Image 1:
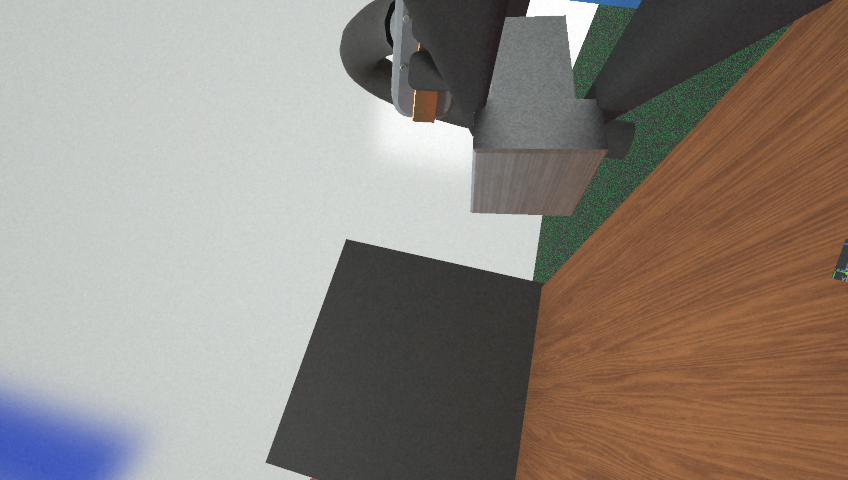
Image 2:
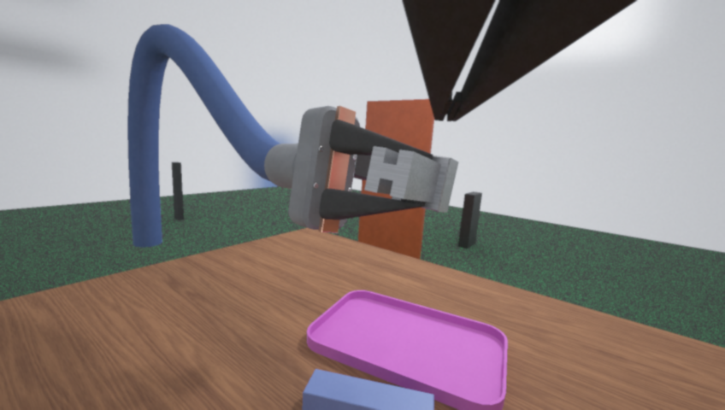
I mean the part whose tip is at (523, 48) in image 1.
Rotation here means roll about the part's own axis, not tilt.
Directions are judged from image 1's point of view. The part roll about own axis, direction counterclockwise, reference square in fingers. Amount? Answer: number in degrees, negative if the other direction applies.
3.3

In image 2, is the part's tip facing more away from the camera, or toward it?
Toward

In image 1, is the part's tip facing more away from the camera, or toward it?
Away
